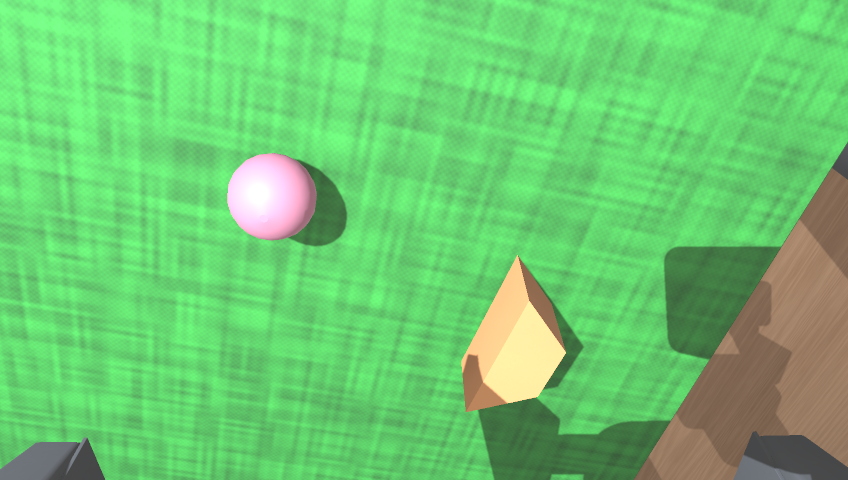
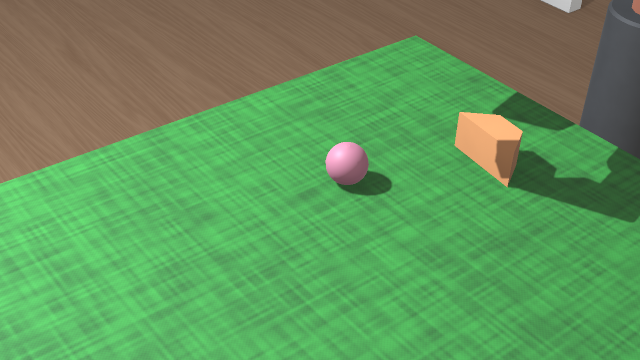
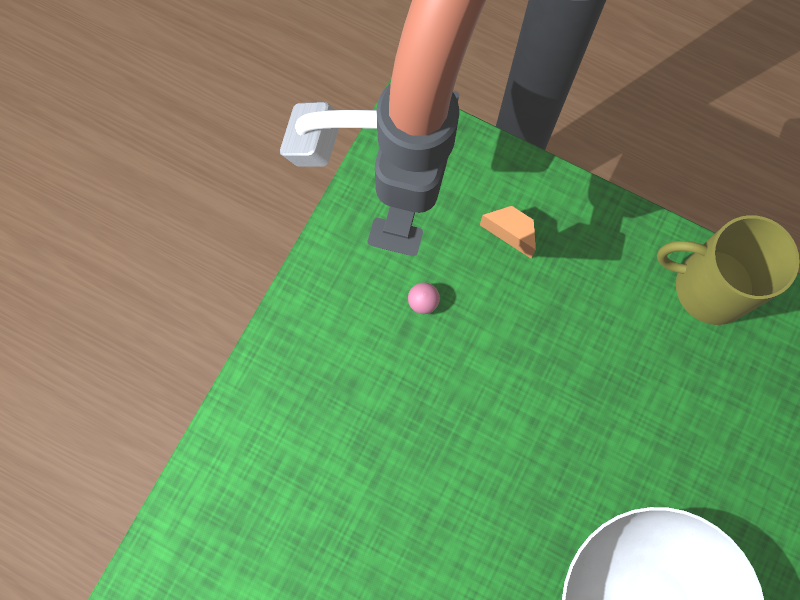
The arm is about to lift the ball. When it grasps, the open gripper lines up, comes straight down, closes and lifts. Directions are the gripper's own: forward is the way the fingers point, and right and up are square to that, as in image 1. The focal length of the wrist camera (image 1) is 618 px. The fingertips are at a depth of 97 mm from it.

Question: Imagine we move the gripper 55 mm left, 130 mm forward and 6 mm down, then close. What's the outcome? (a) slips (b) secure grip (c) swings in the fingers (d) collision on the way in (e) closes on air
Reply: e

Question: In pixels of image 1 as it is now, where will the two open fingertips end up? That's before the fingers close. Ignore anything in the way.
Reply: (109, 158) and (406, 156)

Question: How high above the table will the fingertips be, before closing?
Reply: 31 mm
